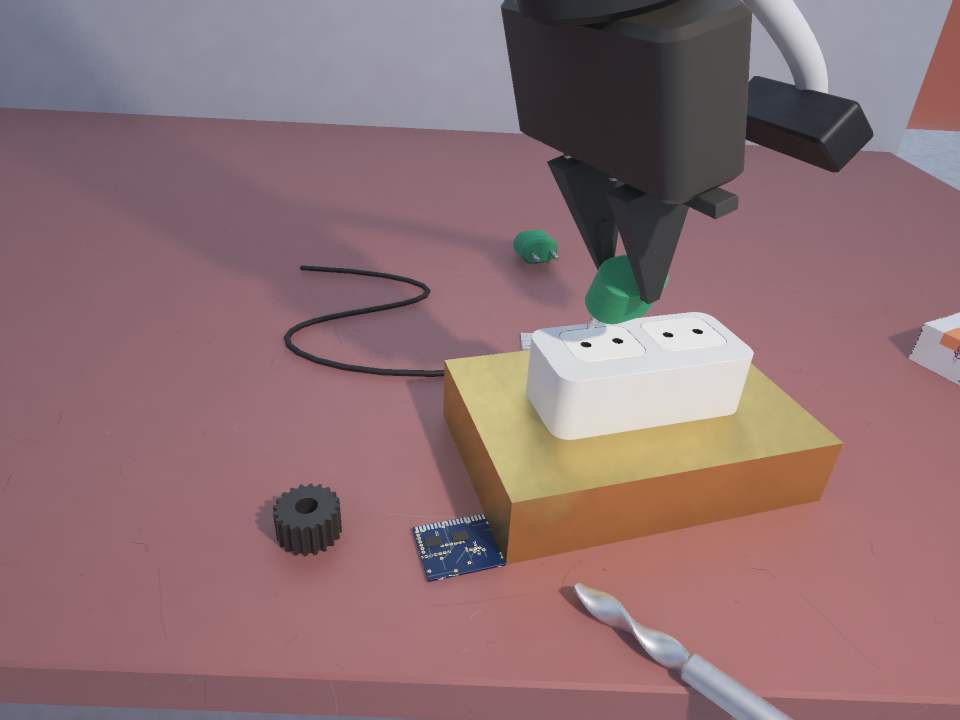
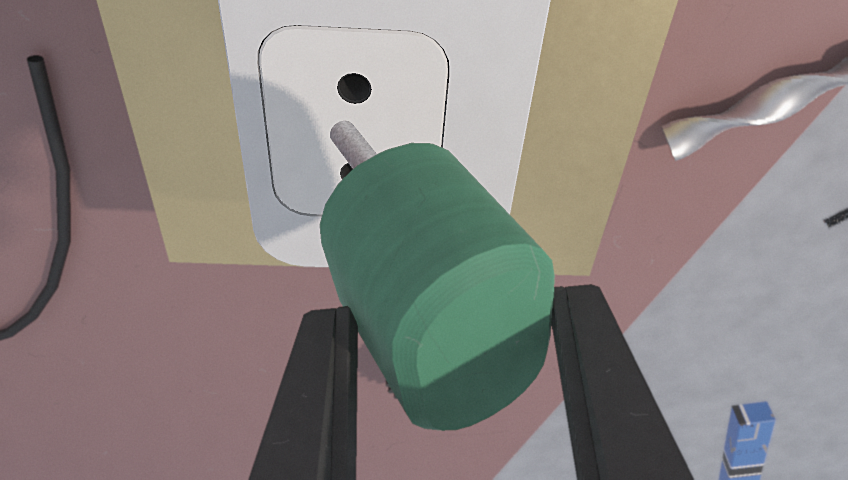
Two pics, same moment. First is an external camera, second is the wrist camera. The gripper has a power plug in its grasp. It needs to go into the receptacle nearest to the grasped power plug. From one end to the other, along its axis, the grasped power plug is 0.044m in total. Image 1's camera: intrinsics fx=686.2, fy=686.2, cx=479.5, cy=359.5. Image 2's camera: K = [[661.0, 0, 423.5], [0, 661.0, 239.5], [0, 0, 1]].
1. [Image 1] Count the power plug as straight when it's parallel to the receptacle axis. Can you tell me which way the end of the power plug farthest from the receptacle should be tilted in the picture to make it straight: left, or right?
Left

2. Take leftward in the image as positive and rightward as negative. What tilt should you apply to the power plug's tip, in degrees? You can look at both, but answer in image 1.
-13°

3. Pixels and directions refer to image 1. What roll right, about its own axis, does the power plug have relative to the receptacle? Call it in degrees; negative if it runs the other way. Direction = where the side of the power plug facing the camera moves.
10

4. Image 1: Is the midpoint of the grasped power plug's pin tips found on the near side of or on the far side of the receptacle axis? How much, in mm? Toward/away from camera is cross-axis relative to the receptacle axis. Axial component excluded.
0 mm

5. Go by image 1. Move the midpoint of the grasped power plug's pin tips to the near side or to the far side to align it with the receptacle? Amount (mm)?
0 mm

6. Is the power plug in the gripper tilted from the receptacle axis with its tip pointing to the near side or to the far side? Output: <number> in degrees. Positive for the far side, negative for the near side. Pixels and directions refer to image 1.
24

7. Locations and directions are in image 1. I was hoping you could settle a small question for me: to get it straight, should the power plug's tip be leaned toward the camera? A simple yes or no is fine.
Yes
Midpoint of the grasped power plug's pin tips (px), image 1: (605, 322)
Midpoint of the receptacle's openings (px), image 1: (601, 342)
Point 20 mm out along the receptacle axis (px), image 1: (607, 310)
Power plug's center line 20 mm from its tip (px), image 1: (618, 300)
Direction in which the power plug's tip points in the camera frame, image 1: [-0.18, 0.51, 0.84]
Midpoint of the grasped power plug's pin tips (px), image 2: (351, 174)
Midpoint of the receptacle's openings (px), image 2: (355, 133)
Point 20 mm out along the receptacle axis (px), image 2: (347, 200)
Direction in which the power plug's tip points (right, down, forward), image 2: [-0.47, -0.61, 0.63]
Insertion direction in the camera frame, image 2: [-0.01, -0.67, 0.74]
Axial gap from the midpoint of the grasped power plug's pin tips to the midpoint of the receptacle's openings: 13 mm
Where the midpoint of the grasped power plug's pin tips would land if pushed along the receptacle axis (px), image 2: (356, 133)
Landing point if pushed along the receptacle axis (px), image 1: (602, 342)
